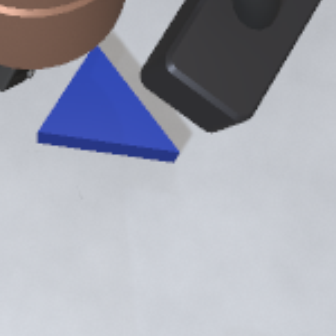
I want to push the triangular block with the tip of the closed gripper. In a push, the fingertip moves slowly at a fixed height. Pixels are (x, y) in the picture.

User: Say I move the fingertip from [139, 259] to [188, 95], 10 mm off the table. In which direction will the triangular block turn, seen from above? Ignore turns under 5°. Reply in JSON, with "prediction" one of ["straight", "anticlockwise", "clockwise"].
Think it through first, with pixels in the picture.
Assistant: In the picture, it goes mostly up.
The center of mass is at [102, 114].
The push's line passes right of the center of mass.
Pushing up, right of the center of mass, turns it counterclockwise.
Answer: {"prediction": "anticlockwise"}
